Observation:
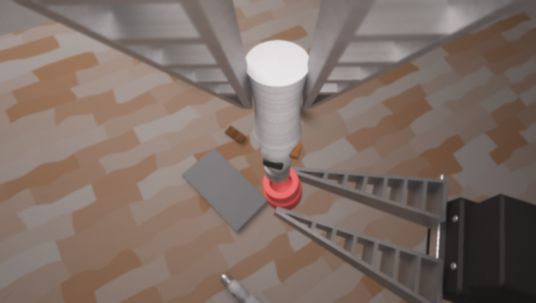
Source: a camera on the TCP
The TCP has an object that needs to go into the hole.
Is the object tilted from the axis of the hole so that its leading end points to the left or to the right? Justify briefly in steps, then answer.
Leading end at (277, 174)
50 mm back along its center line: (277, 128)
If it were straight, that would be at (266, 133)
The difference has a component of 11.9 px to the right
At about 2.05 px/mm, that's 11.9 / 2.05 = 5.8 mm
Its back end leans asin(5.8 / 50) = 7° that way, so its leading end points to the left
Answer: Left

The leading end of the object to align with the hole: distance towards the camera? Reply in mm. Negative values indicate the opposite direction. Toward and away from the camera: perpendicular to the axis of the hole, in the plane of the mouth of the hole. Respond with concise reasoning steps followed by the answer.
Leading end at (277, 174), hole at (280, 181)
Gap along the axis ≈ 21.2 mm
Pushed straight in, it lands at (280, 186)
Its miss has a component of 5.1 px nearer to the camera
Scale that way ≈ 1.33 px/mm
Offset = 5.1 / 1.33 = 3.8 mm
Answer: -3.8

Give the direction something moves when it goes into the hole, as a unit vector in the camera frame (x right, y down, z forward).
[0.14, 0.47, 0.87]

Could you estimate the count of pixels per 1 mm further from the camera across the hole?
1.3

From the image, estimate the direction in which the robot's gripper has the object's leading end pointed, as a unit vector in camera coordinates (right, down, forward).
[0.03, 0.52, 0.86]

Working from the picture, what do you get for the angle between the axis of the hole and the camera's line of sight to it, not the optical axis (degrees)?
23°
